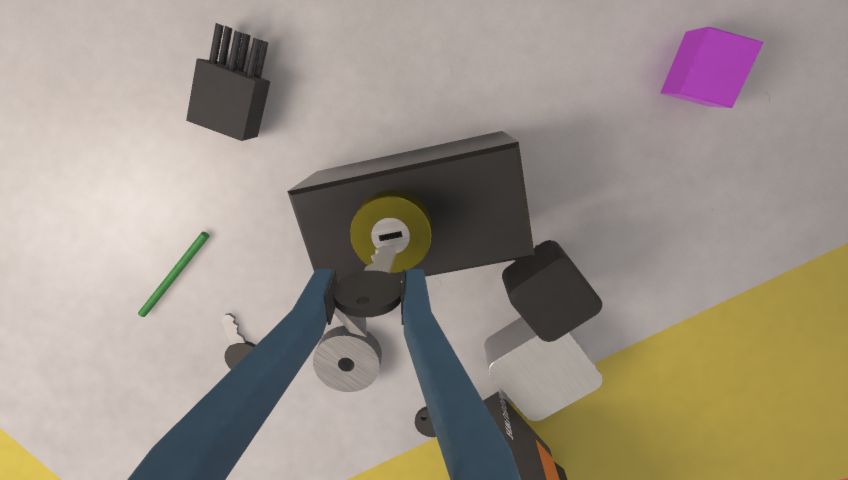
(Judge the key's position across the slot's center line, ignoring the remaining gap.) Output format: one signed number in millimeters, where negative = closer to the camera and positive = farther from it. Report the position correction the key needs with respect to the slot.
-4.2
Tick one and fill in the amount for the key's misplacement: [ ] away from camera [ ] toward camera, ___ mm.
Away from camera, 4.2 mm
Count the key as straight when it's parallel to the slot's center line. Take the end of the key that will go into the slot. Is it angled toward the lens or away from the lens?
Toward the lens
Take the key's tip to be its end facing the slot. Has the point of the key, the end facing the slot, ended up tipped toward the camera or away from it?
Toward the camera
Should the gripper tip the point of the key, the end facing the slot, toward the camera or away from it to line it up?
Away from it
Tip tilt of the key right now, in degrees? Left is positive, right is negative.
-2°
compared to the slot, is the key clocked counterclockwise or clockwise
clockwise
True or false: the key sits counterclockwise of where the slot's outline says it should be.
False.
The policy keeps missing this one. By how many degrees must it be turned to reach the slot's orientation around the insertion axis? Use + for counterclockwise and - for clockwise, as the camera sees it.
13°
